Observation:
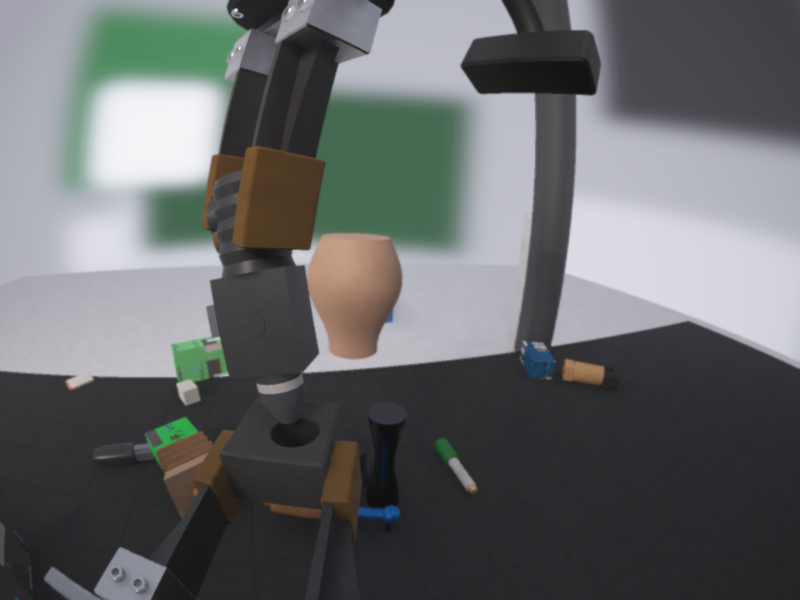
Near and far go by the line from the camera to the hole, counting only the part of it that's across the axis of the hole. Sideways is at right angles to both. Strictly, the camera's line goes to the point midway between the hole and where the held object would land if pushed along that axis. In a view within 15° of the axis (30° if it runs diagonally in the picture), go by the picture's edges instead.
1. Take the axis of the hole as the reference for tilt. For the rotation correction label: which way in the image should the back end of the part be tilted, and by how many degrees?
Right, 4°
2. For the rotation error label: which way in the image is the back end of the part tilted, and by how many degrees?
Left, 4°
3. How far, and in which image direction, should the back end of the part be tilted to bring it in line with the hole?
4° to the right
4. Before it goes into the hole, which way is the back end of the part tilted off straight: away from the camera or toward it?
The back end is tilted 10° away from the camera.
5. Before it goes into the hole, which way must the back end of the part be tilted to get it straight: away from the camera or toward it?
The back end must be tilted 10° toward the camera.
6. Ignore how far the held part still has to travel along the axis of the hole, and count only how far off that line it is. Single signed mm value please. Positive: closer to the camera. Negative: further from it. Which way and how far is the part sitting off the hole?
-6.3
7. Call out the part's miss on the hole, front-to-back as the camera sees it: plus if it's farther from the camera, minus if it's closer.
+6.3 mm
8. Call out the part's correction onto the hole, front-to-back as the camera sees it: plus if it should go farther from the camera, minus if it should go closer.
-6.3 mm
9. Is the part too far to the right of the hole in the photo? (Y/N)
N
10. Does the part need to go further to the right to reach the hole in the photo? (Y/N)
Y
